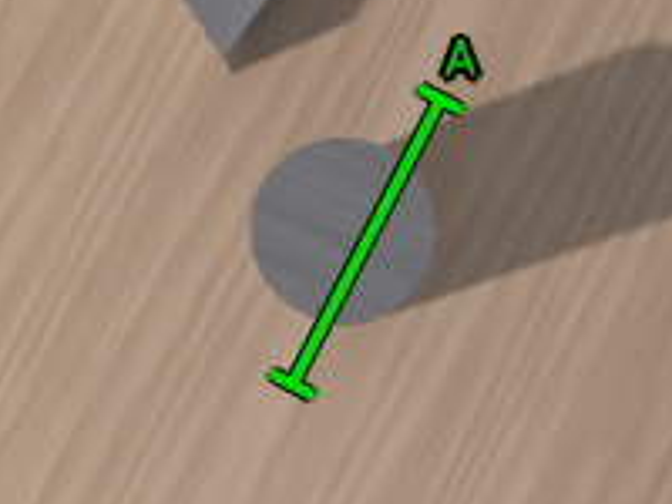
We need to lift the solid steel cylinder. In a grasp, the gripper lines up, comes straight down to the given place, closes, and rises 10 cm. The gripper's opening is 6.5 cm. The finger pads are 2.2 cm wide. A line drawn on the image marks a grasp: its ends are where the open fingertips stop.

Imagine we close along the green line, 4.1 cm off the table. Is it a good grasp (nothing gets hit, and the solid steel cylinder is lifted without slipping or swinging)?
Yes.
